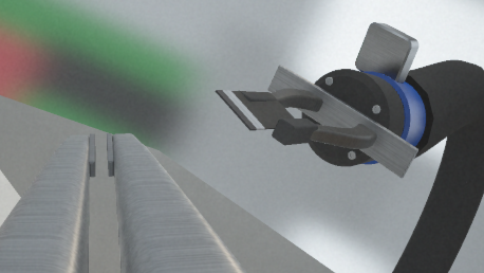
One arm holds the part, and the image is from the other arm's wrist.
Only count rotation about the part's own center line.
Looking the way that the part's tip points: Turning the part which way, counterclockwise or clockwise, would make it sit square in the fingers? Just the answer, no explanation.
Clockwise
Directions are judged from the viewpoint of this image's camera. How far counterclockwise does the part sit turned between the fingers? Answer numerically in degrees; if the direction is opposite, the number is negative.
-13
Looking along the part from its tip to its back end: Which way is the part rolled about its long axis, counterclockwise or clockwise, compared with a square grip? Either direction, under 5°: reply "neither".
Clockwise
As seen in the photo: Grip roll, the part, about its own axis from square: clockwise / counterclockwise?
Clockwise
